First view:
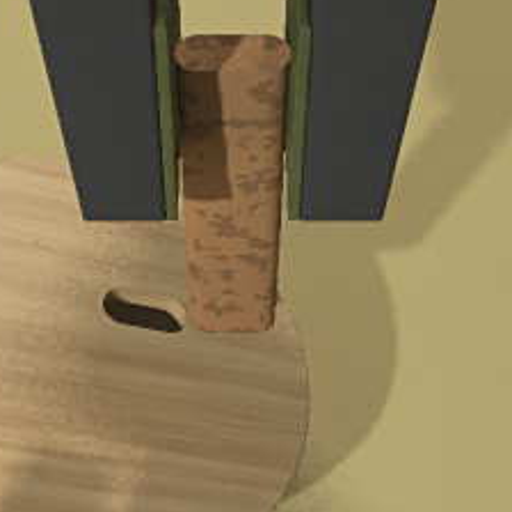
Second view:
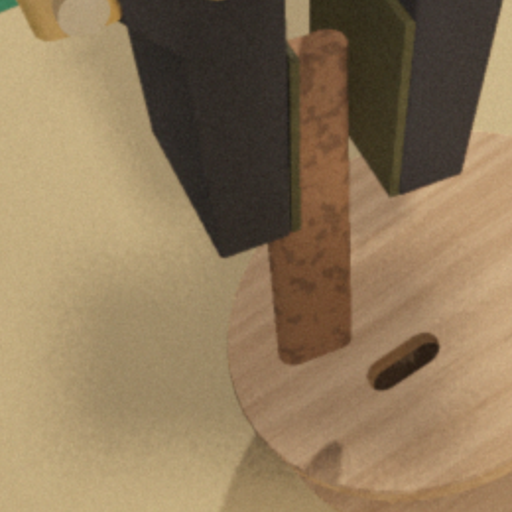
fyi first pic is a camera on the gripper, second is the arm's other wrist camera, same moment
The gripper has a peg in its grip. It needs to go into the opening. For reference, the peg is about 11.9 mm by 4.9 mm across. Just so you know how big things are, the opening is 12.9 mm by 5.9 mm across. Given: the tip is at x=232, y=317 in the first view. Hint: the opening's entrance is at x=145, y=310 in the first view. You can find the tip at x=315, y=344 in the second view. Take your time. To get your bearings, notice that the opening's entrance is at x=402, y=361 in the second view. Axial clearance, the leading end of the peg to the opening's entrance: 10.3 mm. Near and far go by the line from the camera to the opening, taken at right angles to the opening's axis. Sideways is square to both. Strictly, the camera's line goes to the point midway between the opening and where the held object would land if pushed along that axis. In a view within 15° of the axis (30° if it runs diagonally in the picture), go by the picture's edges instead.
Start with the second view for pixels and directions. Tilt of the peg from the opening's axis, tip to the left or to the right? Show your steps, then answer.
Tip at x=315, y=344
50 mm back along its center line: x=300, y=73
If it were straight, that would be at x=156, y=142
The difference has a component of 157.9 px to the right
At about 8.58 px/mm, that's 157.9 / 8.58 = 18.4 mm
Its top leans asin(18.4 / 50) = 22° that way, so its tip points to the left
=> Left

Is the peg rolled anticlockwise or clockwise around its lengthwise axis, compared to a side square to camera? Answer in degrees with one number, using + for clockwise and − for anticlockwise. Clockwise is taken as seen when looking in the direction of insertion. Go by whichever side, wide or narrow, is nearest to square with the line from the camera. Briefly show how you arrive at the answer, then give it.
Across its tip, its midline runs from x=280, y=358 to x=349, y=331
Square to the camera, that would run from x=276, y=347 to x=353, y=342
So it's rolled about 23° anticlockwise
=> -23

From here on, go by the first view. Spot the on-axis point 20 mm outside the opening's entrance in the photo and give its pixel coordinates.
x=192, y=239

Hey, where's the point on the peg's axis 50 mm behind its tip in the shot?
x=232, y=73

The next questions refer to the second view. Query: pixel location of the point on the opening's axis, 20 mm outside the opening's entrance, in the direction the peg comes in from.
x=359, y=297

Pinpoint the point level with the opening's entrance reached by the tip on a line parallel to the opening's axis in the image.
x=339, y=375

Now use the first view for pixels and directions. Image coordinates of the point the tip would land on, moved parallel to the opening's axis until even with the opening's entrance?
x=206, y=350
